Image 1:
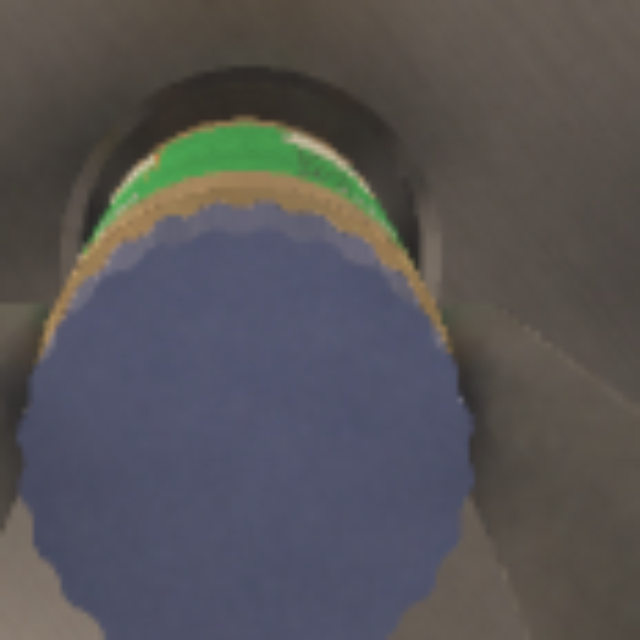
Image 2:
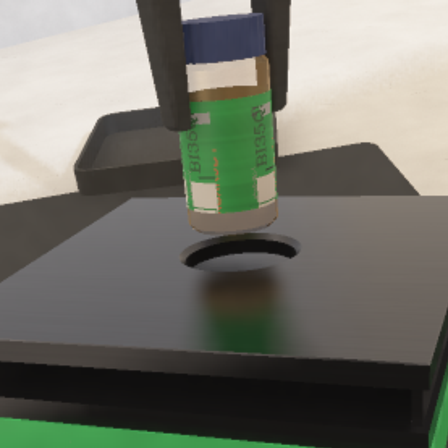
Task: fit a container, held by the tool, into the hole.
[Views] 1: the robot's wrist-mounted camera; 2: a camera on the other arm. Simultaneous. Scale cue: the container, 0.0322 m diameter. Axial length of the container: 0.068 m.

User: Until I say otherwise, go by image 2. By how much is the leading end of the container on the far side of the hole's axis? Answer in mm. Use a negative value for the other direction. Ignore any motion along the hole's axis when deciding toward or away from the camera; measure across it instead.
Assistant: 0.6

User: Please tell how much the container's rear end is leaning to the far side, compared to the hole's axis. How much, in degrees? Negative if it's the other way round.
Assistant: 0
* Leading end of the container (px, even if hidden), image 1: (244, 262)
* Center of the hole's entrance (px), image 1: (250, 257)
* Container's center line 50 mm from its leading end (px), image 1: (245, 382)
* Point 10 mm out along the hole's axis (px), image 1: (251, 274)
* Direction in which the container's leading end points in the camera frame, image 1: [0.00, 0.01, 1.00]
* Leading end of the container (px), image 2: (233, 224)
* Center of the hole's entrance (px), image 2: (239, 251)
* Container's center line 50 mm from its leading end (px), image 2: (221, 78)
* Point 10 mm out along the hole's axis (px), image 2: (237, 224)
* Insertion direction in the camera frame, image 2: [0.10, 0.89, 0.44]
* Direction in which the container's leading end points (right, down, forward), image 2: [0.10, 0.89, 0.44]
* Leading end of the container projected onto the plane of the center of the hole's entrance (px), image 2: (236, 251)
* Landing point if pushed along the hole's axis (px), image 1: (244, 246)
